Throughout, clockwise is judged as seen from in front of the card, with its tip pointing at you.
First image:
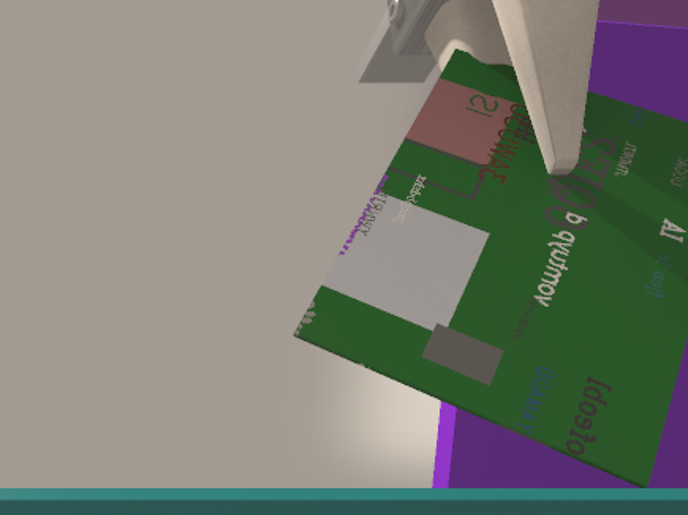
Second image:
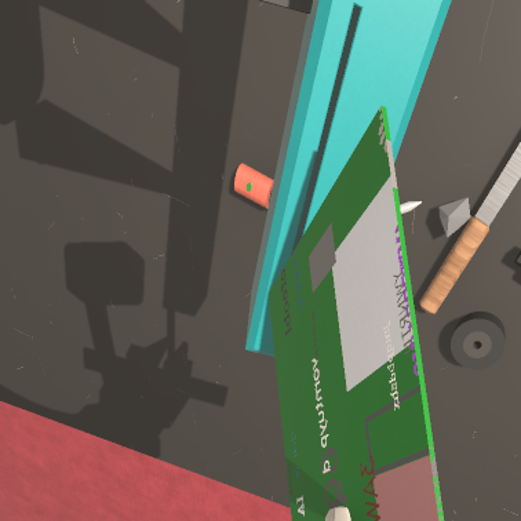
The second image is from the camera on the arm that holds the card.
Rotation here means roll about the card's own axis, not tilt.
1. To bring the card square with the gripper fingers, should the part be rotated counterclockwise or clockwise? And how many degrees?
9° clockwise

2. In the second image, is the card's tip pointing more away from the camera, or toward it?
Away
